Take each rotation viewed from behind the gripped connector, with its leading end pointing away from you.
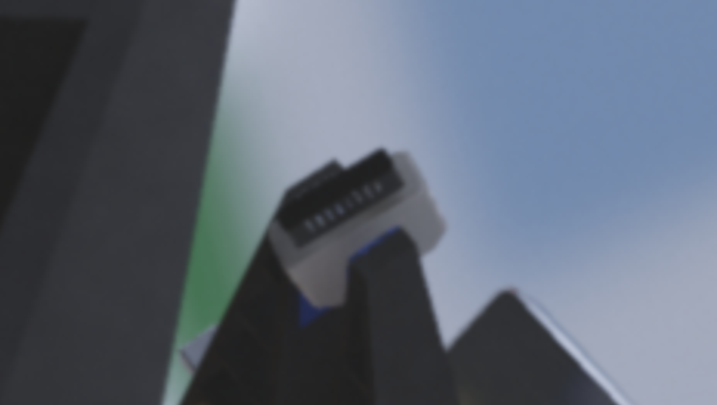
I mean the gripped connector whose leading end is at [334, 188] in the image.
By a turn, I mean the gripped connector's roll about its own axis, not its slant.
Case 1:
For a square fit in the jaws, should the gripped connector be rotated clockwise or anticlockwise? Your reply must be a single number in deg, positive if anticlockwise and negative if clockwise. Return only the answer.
-14
